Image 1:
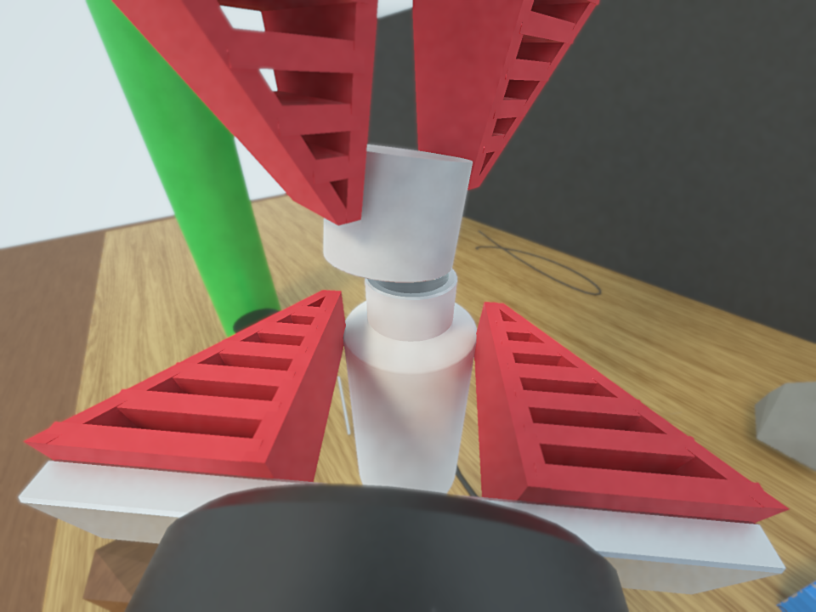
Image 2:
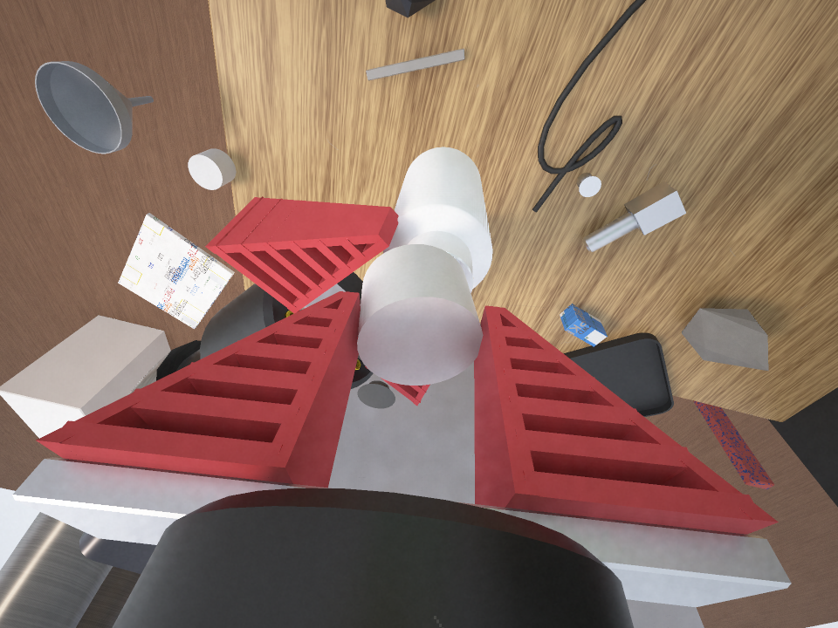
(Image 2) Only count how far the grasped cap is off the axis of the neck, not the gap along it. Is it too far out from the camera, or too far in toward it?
Too far in toward the camera, 1.6 mm.
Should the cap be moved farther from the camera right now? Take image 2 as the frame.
Yes
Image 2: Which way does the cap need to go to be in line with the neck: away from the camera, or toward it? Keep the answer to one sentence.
It needs to go away from the camera.
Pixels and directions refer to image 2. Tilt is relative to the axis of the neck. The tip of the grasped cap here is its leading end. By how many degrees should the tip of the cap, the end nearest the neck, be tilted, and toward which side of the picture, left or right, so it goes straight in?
9° to the right
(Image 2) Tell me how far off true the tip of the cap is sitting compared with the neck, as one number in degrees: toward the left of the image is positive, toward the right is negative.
9°
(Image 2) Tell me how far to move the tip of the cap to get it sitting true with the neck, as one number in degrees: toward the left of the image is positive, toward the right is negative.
-9°
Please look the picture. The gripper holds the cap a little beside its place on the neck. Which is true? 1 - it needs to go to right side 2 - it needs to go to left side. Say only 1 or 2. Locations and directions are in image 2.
1
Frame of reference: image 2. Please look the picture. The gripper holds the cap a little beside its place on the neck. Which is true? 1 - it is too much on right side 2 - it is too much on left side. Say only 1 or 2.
2
